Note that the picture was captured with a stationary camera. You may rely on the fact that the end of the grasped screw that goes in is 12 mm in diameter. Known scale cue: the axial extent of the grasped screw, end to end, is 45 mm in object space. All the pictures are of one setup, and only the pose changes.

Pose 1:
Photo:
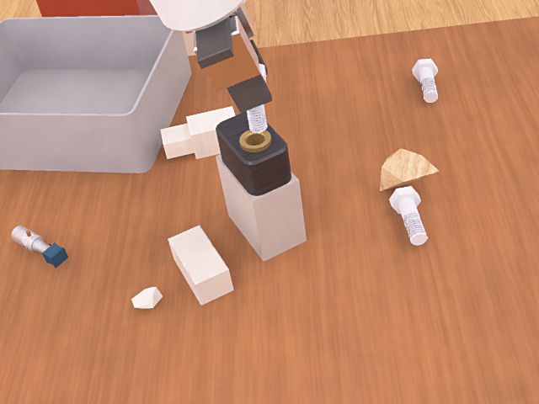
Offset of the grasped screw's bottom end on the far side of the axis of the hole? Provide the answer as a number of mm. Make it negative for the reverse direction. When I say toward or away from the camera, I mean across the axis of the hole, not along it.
11
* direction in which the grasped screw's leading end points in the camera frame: [0.12, 0.72, 0.68]

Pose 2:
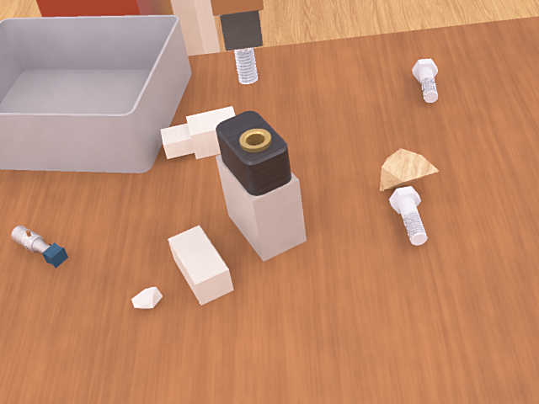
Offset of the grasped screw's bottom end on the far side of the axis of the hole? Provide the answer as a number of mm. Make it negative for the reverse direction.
2
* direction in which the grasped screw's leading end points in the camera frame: [0.12, 0.81, 0.57]

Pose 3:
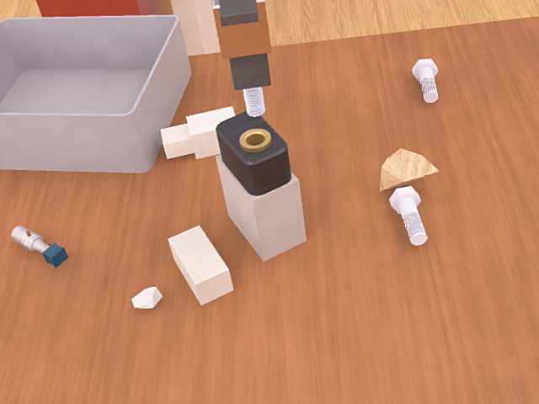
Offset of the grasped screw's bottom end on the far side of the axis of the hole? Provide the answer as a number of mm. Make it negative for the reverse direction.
1
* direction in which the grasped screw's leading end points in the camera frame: [0.12, 0.72, 0.68]

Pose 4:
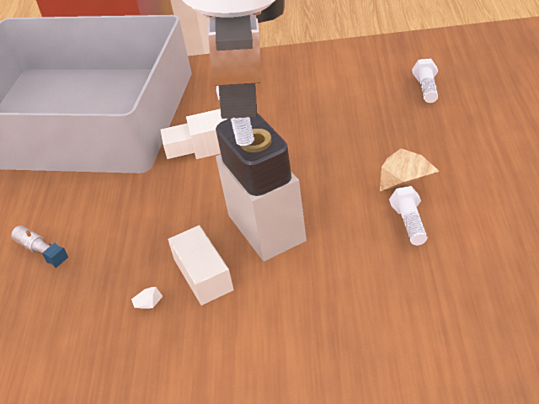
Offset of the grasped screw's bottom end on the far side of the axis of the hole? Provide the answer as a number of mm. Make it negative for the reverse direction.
-2
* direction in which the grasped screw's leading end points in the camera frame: [0.16, 0.74, 0.66]

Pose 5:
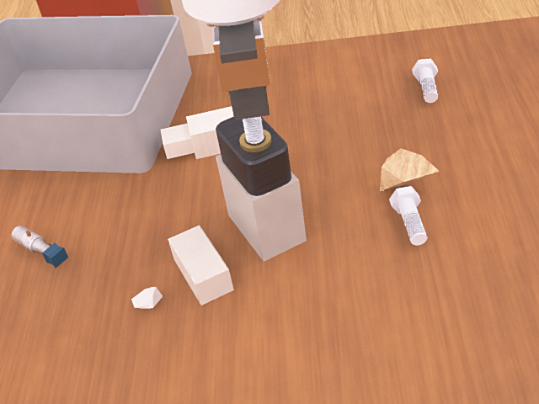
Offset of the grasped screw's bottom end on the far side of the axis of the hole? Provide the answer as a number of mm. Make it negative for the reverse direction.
0
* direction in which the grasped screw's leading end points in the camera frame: [0.12, 0.72, 0.68]
